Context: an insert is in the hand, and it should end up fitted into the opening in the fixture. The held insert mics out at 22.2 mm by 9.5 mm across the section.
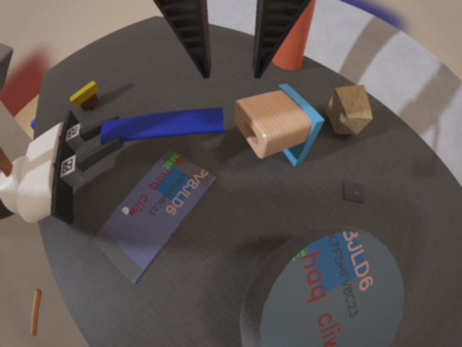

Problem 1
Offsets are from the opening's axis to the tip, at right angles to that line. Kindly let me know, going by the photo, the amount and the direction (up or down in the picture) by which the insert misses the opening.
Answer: Up, 17.7 mm
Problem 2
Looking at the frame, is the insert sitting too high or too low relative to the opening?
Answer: Too high
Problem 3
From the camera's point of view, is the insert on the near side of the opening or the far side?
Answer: The near side.
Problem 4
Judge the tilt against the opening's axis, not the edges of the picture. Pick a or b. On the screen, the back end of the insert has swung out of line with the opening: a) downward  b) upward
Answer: b
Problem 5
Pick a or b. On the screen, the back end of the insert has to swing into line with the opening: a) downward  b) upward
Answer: a
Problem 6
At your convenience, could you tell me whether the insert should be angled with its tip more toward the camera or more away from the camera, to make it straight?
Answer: Away
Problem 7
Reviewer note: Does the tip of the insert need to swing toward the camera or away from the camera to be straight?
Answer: The tip needs to swing 14° away from the camera.
